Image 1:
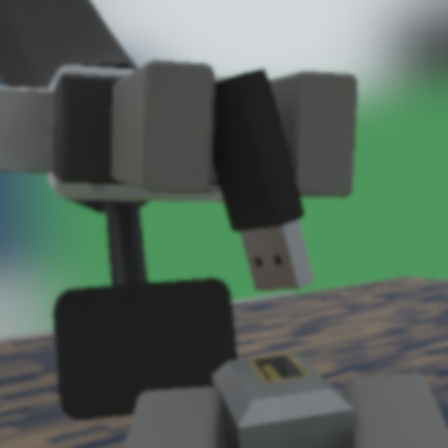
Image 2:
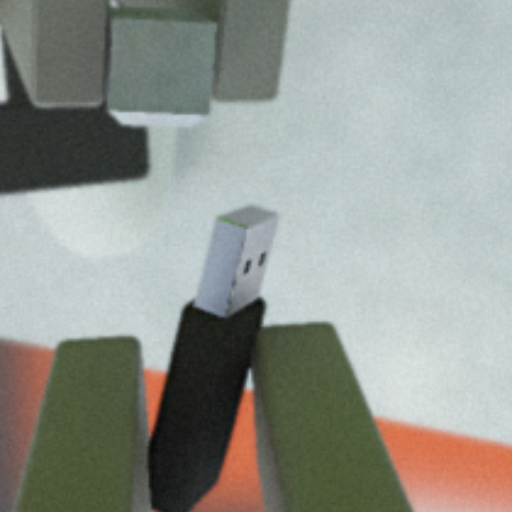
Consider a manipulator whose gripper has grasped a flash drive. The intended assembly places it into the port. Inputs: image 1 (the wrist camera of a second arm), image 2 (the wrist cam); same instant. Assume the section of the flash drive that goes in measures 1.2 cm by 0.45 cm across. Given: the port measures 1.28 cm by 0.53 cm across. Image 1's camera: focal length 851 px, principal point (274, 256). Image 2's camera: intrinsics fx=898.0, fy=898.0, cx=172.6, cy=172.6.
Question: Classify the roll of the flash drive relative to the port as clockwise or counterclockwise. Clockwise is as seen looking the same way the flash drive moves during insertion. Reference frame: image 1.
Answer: Counterclockwise

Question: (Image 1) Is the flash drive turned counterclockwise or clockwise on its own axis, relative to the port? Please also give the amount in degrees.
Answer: Counterclockwise, 32 deg

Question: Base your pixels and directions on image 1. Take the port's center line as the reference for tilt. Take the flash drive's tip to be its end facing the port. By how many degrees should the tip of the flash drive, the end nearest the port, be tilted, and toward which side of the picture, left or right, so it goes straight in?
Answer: 9° to the left

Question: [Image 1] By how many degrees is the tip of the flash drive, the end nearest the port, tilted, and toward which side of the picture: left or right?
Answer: 9° to the right

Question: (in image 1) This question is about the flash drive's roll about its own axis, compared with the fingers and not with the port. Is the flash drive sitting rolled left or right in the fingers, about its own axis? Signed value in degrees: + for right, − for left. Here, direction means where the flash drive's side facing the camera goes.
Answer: 27

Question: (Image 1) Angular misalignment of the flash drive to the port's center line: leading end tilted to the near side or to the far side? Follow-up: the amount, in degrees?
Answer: Far side, 1 deg

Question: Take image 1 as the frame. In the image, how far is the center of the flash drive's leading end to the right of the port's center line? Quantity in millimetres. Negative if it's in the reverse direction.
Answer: 2.4

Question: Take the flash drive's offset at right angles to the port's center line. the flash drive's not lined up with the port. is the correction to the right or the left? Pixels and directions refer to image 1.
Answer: to the left

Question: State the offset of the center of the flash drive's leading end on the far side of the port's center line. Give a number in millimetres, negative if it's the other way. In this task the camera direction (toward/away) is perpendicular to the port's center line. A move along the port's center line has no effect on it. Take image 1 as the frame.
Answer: 34.8

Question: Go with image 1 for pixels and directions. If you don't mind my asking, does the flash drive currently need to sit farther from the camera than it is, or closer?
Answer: closer
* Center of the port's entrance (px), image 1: (277, 367)
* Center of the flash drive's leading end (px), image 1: (284, 286)
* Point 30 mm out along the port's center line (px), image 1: (257, 160)
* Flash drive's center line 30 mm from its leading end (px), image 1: (242, 128)
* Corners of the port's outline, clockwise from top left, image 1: (252, 359), (286, 354), (305, 375), (268, 381)
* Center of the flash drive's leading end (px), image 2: (249, 214)
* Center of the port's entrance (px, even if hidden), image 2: (160, 117)
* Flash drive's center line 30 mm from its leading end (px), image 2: (195, 427)
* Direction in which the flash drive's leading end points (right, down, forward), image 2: [0.22, -0.95, -0.21]
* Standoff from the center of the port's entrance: 5.7 mm
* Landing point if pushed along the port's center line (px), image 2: (253, 171)
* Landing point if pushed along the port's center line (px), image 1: (287, 316)

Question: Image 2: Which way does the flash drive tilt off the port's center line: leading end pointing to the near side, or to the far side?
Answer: Far side

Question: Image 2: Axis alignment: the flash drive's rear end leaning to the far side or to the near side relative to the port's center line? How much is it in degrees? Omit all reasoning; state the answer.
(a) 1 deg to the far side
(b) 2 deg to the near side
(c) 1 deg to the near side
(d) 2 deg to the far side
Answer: b

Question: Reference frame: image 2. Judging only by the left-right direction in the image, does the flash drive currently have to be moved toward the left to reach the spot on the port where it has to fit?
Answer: Yes

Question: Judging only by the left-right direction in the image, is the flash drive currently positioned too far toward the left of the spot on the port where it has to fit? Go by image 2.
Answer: No
